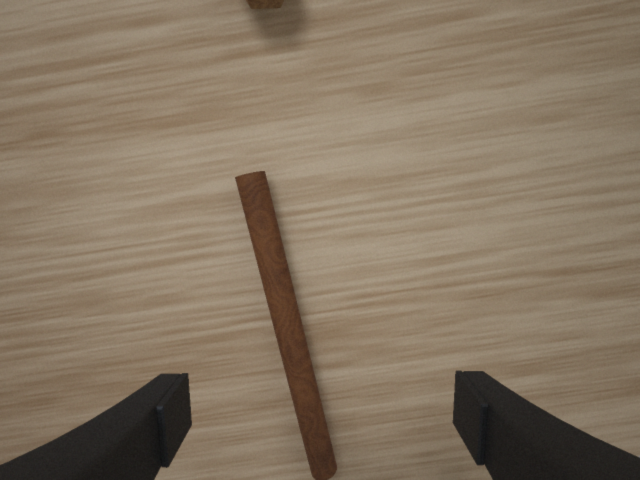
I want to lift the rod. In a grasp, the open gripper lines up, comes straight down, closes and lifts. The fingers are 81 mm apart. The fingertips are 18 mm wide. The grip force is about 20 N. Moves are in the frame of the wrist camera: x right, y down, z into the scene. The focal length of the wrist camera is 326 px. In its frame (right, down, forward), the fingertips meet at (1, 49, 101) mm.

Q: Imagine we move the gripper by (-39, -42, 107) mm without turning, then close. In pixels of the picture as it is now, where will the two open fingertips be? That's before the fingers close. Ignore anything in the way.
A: (196, 250) and (323, 249)

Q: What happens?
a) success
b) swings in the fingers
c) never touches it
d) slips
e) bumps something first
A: d
